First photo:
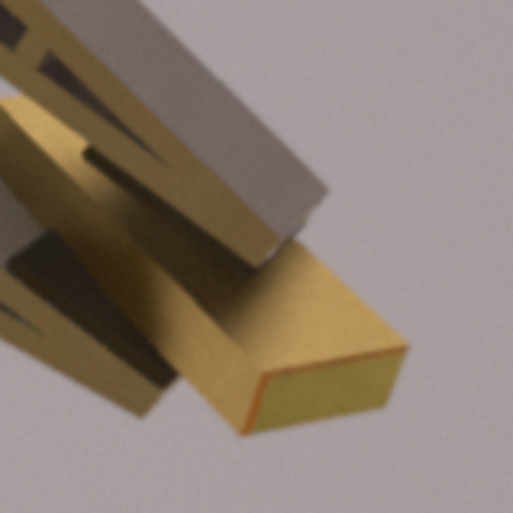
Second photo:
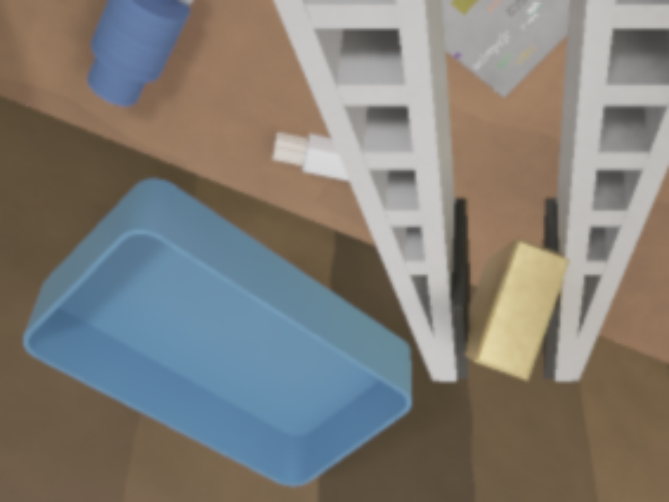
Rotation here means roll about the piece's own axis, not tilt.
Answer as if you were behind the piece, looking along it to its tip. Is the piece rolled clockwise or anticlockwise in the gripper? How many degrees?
19° clockwise

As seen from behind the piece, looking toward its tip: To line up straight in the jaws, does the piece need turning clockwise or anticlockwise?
Anticlockwise

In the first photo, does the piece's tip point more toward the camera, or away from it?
Toward
